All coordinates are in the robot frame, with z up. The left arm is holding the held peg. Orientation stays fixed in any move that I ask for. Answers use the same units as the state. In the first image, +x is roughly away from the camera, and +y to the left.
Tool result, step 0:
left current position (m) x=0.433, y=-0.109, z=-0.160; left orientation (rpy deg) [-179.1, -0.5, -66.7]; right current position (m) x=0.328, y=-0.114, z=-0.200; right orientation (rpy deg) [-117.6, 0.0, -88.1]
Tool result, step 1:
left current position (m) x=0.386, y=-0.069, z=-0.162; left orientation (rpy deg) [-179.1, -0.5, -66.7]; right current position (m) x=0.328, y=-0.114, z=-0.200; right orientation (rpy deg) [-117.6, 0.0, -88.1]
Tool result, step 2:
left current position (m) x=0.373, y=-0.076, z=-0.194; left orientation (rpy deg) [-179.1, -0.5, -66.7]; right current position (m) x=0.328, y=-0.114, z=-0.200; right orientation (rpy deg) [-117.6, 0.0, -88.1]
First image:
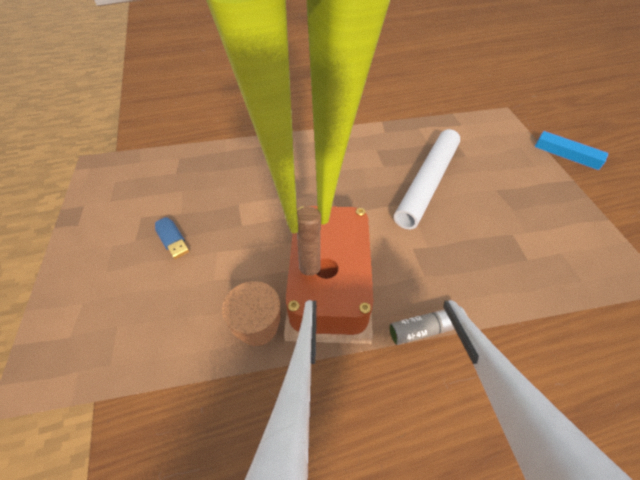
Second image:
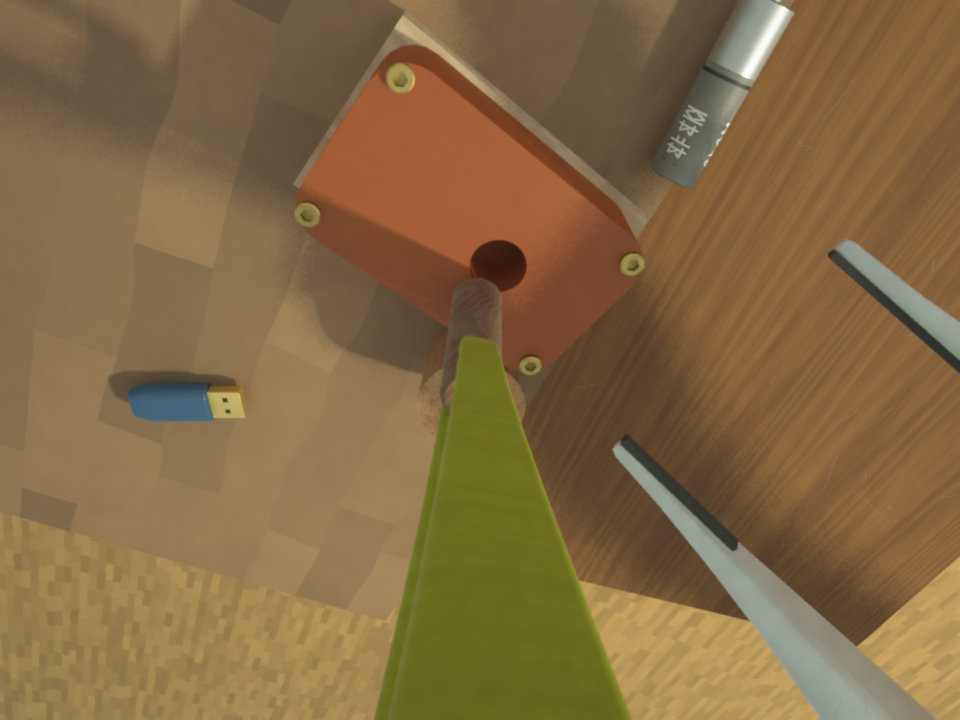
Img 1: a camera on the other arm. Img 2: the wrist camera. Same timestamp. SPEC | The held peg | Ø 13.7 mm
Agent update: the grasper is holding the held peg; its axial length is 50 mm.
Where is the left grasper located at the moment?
x=0.373, y=-0.076, z=-0.194
